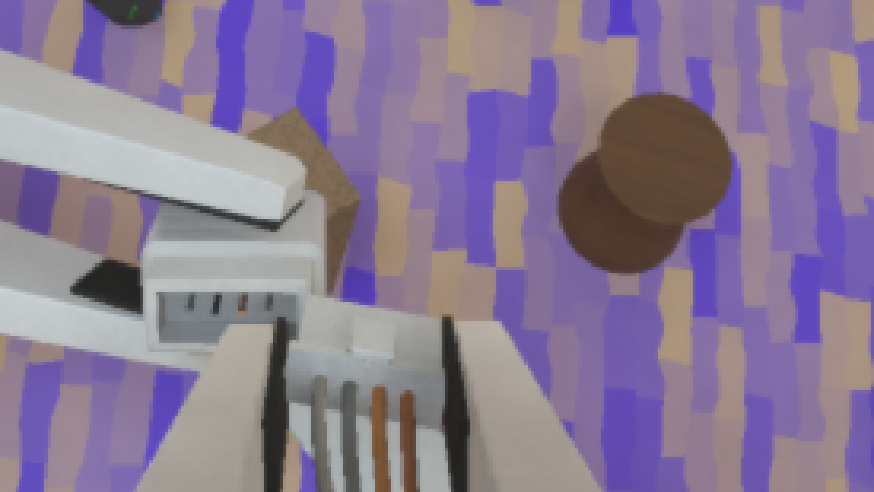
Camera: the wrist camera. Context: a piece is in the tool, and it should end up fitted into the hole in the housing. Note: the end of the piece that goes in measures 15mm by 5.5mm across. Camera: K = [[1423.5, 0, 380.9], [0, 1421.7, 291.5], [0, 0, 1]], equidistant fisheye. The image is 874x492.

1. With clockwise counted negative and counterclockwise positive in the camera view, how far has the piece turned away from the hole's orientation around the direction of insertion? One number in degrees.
-10°
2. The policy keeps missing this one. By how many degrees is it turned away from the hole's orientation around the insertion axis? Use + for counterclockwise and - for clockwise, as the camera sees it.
-10°
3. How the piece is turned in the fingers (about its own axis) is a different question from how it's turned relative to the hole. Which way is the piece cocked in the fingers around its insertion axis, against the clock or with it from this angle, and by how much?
With the clock, 12°
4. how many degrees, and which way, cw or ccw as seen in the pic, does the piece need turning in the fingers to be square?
12° ccw
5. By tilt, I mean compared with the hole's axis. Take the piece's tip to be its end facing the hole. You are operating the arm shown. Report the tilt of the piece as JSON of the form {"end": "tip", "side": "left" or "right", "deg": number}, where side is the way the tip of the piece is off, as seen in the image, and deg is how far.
{"end": "tip", "side": "right", "deg": 3}
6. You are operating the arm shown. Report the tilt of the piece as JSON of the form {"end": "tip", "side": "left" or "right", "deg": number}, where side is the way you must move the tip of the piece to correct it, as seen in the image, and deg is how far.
{"end": "tip", "side": "left", "deg": 3}
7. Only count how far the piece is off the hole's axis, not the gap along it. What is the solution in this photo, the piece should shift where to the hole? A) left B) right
A
